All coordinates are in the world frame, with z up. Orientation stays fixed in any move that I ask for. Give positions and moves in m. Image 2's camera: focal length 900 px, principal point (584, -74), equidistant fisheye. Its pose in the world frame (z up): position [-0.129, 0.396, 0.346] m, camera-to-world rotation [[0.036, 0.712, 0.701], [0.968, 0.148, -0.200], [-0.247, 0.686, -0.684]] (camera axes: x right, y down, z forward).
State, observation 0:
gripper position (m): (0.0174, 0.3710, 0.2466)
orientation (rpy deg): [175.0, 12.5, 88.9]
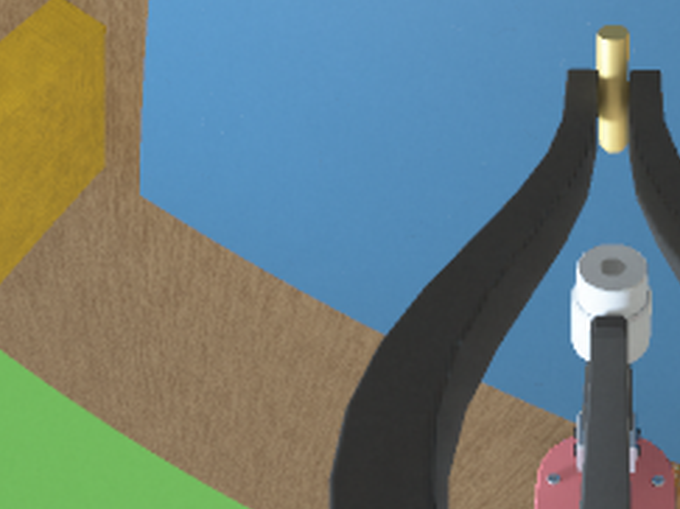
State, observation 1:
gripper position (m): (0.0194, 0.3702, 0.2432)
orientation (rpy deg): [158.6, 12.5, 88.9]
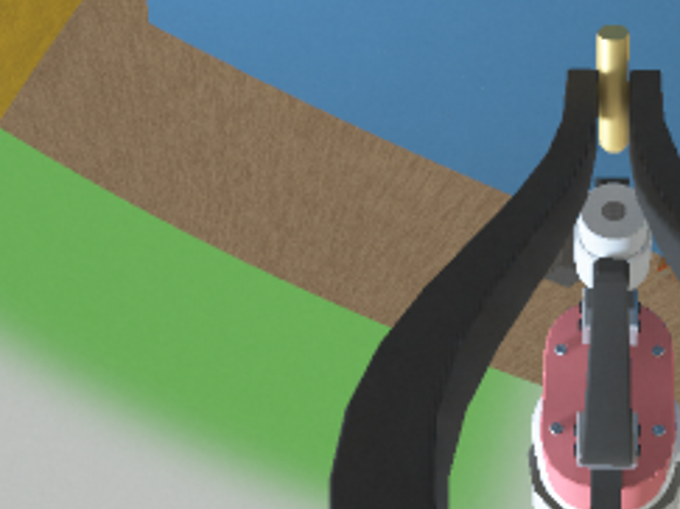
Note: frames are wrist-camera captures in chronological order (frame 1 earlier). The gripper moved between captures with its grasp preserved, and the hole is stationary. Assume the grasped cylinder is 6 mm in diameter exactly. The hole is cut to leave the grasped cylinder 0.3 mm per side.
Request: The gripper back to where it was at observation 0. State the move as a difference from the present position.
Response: (-0.0020, 0.0008, 0.0034)
